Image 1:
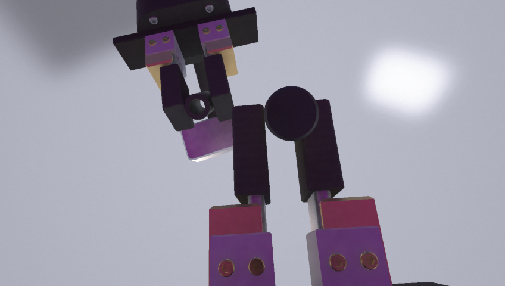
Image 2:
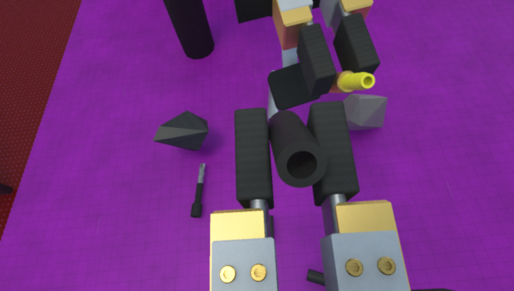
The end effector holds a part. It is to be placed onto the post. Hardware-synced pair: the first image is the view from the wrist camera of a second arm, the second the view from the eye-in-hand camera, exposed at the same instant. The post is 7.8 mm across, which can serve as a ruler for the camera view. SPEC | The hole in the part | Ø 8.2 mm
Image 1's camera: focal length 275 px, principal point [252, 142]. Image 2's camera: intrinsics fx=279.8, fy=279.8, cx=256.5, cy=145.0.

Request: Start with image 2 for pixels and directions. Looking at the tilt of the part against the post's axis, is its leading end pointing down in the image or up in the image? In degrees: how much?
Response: 9° up
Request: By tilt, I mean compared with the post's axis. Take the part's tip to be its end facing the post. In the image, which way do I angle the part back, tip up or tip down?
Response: Tip down
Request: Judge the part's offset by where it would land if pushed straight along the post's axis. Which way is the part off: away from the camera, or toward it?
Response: toward
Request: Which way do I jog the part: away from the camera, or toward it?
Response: away
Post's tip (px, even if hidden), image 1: [275, 117]
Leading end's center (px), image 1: [197, 106]
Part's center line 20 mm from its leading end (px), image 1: [202, 103]
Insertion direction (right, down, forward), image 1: [-0.04, 0.08, -1.00]
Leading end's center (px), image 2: [284, 127]
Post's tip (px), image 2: [367, 80]
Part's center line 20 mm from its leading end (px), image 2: [292, 144]
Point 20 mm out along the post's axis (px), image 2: [393, 79]
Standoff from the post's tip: 11 mm
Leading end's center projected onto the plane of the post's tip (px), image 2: [280, 123]
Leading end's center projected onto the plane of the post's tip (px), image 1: [191, 105]
